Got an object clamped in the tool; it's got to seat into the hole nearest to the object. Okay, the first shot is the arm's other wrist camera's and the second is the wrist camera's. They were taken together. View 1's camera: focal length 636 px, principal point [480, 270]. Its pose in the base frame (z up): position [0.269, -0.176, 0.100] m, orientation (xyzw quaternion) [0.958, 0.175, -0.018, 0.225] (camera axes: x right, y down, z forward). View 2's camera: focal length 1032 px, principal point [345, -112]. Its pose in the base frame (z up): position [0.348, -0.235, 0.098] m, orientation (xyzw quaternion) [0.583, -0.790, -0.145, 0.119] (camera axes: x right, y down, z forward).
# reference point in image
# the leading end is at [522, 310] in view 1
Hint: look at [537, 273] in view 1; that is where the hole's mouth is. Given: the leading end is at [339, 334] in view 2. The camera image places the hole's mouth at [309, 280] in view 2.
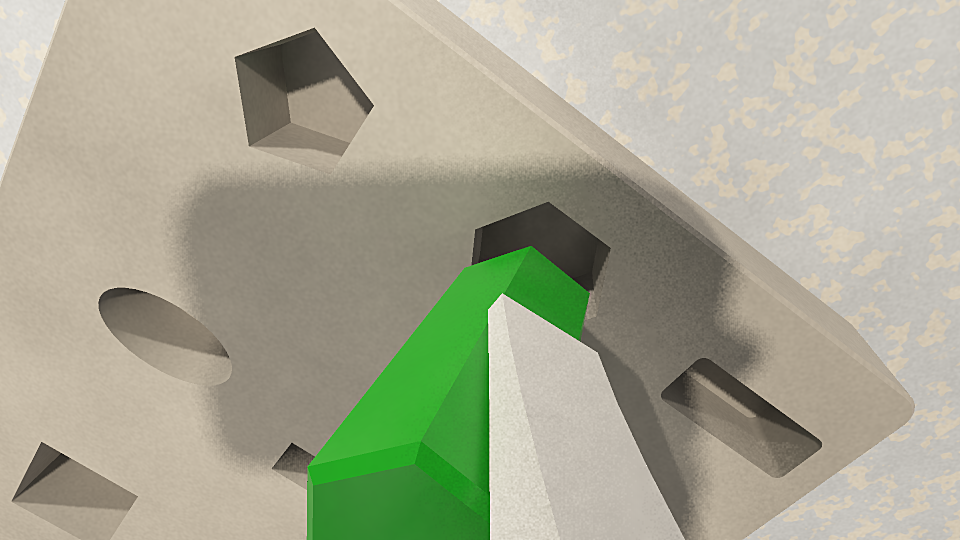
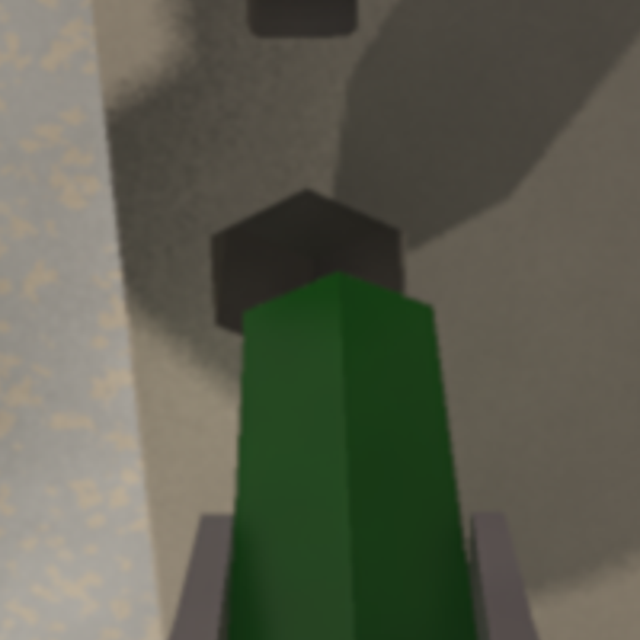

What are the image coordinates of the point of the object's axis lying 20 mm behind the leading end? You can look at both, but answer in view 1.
[485, 389]
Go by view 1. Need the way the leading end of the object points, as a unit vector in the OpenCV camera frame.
[0.25, -0.35, 0.90]
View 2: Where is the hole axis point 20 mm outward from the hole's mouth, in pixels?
[305, 467]
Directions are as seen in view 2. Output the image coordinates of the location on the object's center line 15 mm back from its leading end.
[345, 507]
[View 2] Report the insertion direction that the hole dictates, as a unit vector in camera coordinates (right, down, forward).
[-0.02, -0.37, 0.93]
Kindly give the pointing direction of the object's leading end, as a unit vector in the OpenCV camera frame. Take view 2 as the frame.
[-0.04, -0.51, 0.86]
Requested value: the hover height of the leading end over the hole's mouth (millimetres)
7
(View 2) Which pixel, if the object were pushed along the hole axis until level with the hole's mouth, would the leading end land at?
[338, 279]
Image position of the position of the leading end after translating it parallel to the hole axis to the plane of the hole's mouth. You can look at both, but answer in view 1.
[524, 287]
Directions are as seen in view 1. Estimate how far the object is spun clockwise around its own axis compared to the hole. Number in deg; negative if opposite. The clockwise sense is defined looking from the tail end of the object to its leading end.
0
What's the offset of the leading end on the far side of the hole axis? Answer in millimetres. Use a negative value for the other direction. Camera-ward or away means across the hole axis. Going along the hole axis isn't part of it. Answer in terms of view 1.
+2
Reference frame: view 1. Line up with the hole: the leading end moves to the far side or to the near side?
near side
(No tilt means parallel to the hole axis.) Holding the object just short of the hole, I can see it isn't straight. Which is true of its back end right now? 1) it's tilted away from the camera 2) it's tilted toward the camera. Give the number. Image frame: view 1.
2
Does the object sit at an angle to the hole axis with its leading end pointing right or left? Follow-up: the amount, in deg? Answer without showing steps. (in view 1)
8° right
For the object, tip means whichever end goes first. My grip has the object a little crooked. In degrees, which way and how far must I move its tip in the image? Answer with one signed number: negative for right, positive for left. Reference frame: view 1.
8°
